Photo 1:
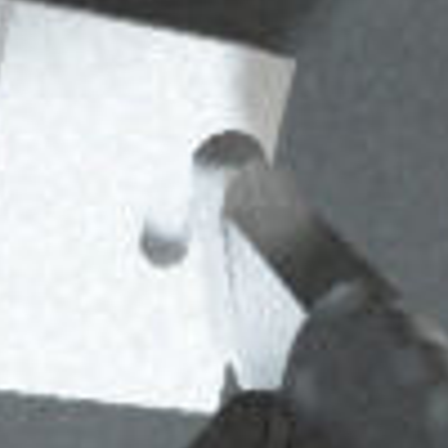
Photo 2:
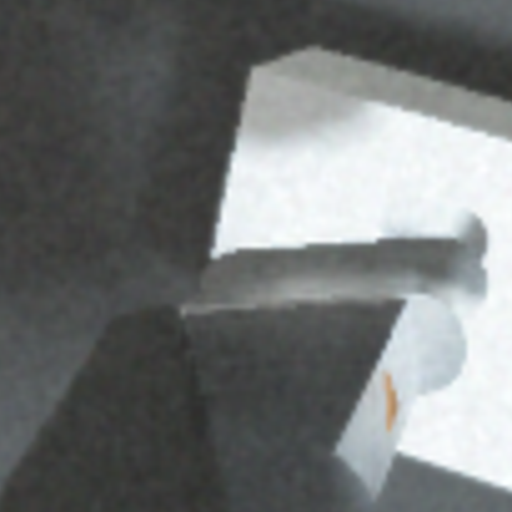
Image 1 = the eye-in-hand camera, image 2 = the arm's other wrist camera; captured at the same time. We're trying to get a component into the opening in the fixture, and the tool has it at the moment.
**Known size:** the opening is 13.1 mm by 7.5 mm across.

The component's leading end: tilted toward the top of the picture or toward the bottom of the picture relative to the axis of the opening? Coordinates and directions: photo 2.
Up

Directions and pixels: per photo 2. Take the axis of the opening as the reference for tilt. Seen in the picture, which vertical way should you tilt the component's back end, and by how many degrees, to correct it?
Up, 4°

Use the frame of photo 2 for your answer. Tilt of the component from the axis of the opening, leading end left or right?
Left

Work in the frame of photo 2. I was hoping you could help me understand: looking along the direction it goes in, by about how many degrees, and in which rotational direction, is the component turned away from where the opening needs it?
20° counterclockwise

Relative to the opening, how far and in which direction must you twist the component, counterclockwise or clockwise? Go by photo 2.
Twist it 20° clockwise.

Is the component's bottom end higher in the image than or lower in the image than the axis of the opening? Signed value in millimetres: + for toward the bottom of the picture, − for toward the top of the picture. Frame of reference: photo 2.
-1
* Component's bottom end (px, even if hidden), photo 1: (226, 235)
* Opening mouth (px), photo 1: (169, 223)
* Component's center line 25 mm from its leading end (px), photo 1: (280, 305)
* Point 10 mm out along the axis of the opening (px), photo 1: (188, 240)
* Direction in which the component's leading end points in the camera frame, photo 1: [-0.36, -0.34, 0.87]
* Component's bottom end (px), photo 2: (353, 268)
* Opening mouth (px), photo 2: (434, 233)
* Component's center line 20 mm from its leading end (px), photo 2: (308, 340)
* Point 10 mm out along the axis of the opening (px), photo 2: (416, 253)
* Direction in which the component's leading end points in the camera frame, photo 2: [0.29, -0.40, 0.87]
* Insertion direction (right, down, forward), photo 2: [0.34, -0.33, 0.88]
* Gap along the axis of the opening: 23 mm
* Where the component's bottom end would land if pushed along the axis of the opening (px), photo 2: (403, 220)
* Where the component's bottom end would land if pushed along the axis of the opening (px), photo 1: (178, 196)
